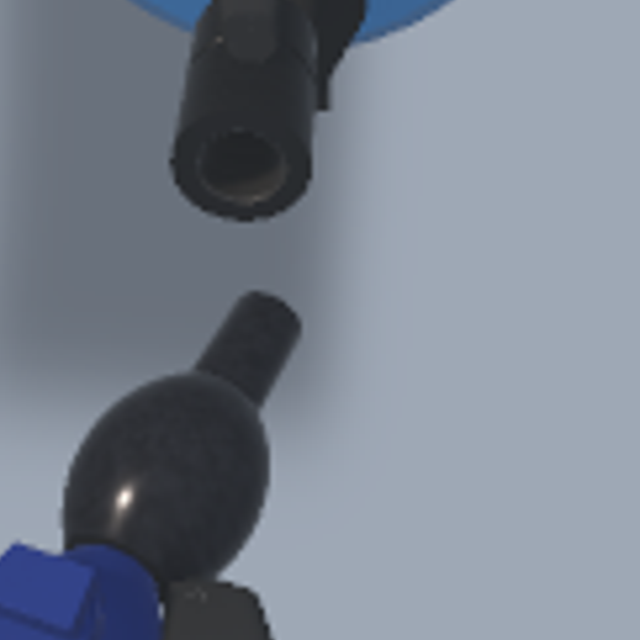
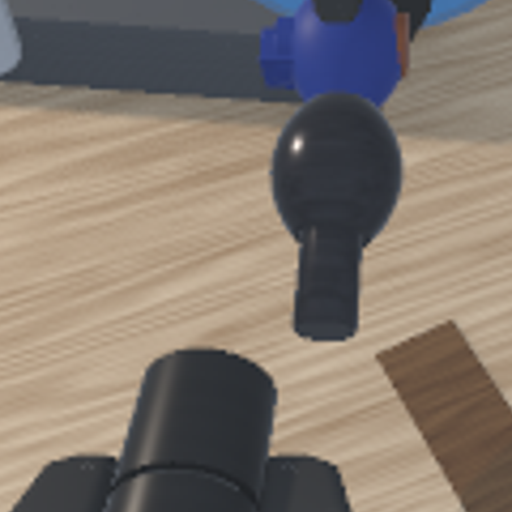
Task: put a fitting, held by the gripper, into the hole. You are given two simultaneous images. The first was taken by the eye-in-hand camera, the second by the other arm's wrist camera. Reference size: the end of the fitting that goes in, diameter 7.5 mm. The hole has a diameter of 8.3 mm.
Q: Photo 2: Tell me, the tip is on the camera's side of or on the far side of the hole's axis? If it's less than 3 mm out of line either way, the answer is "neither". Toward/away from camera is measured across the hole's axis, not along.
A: neither

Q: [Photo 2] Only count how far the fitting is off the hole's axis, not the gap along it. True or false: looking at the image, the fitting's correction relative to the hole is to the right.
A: False

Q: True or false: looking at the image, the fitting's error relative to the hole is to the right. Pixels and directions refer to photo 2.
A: True

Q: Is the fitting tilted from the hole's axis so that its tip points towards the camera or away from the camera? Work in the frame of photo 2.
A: Away

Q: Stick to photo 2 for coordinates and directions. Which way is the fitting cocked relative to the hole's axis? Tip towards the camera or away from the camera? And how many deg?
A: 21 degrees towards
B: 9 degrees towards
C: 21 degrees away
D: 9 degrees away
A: C

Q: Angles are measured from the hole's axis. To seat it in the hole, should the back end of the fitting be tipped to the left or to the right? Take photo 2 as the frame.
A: right

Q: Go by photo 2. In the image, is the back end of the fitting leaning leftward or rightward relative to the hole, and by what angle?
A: Leftward, 3°
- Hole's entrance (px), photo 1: (241, 167)
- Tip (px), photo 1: (268, 318)
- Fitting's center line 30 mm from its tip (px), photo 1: (114, 576)
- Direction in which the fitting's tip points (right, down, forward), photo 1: [0.34, -0.61, 0.71]
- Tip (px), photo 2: (324, 331)
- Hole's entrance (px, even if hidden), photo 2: (210, 391)
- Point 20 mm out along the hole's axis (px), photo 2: (240, 254)
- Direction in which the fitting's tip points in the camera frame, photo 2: [-0.02, 0.87, -0.49]
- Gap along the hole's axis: 10.2 mm
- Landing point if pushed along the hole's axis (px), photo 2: (316, 406)
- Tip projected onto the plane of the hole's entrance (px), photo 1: (273, 249)

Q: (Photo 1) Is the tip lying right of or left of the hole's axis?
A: Right

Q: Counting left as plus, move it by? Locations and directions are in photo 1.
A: 3.9 mm

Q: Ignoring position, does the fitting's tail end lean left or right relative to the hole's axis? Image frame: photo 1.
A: Left
